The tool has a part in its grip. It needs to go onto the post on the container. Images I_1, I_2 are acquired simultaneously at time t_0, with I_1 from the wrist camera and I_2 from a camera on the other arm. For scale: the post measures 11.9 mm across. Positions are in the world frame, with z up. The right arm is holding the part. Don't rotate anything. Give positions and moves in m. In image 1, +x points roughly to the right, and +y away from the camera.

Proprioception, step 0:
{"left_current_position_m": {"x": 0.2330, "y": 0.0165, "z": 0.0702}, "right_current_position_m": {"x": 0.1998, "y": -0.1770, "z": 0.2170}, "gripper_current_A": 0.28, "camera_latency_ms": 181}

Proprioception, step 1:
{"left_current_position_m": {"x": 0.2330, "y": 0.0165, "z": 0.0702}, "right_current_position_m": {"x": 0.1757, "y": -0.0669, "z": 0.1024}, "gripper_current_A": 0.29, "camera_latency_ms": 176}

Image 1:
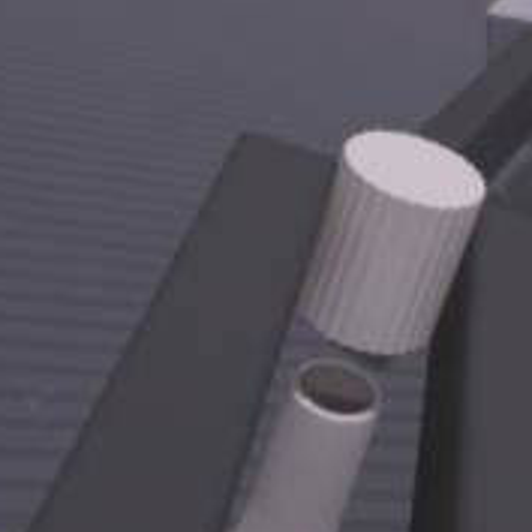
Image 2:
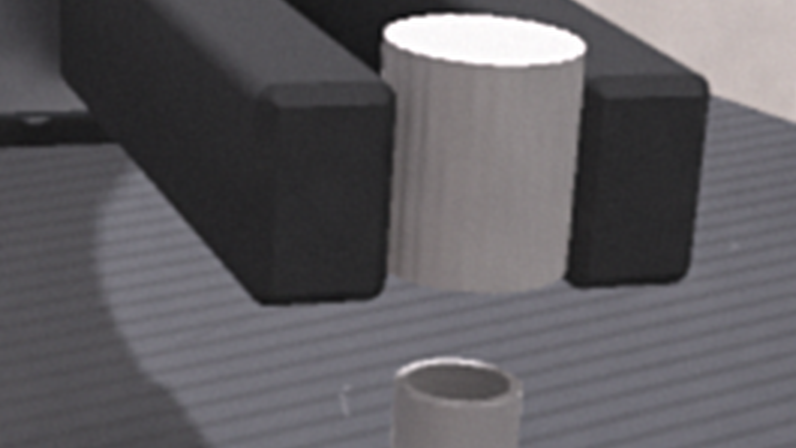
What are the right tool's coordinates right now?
{"x": 0.1757, "y": -0.0669, "z": 0.1024}
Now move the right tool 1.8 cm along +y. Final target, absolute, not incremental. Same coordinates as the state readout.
{"x": 0.1757, "y": -0.0489, "z": 0.1024}
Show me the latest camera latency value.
176 ms
